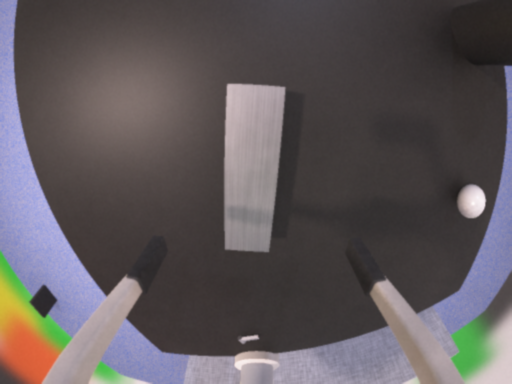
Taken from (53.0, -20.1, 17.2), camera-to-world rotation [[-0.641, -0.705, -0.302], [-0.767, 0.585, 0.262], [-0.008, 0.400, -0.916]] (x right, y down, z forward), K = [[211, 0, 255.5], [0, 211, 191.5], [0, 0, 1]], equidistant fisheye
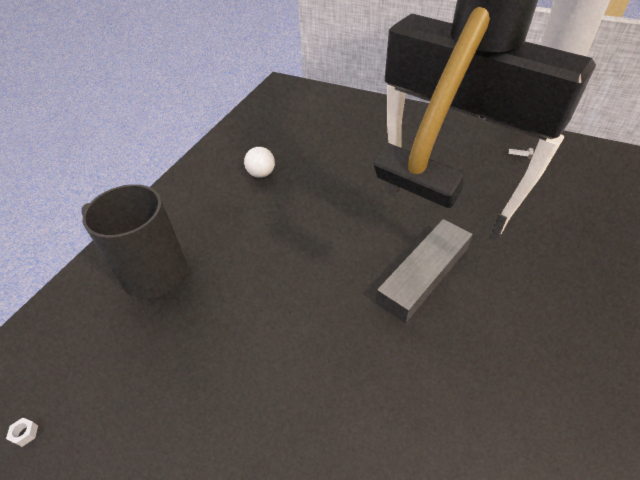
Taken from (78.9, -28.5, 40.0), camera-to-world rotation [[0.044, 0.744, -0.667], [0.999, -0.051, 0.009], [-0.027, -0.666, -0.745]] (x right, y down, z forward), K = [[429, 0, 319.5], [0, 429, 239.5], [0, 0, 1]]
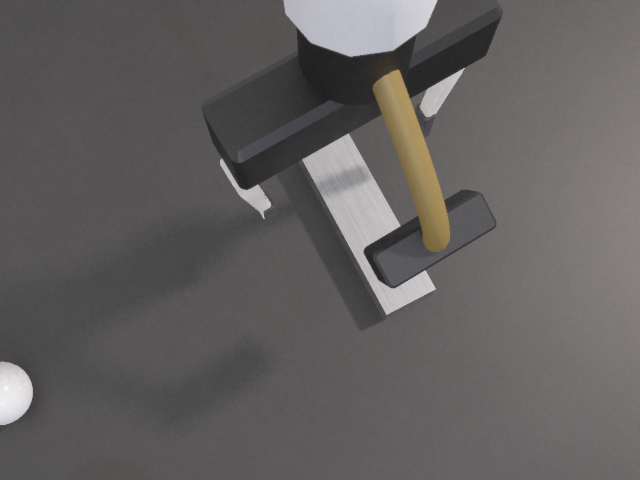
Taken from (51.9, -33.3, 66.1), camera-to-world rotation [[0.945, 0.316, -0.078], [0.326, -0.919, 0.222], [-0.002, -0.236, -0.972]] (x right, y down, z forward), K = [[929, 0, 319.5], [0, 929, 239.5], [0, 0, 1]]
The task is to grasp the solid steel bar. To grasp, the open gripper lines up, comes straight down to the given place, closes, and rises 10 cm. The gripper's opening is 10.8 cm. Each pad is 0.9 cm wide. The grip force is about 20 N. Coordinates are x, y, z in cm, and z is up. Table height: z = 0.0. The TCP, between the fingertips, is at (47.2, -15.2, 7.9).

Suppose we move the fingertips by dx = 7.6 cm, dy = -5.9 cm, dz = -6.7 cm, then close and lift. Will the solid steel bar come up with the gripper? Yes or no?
No
